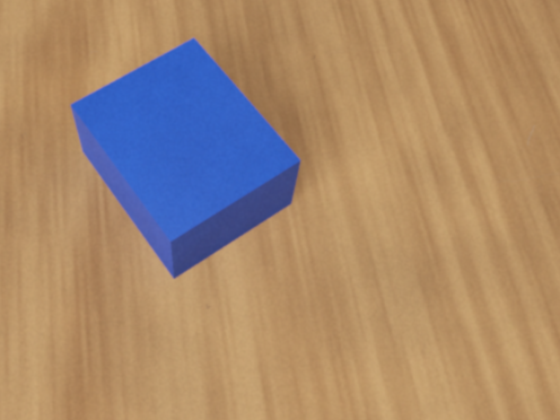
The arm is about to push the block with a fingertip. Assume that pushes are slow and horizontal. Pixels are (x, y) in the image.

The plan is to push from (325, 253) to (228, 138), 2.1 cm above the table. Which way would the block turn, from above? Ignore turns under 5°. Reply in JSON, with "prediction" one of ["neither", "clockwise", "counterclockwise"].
{"prediction": "counterclockwise"}
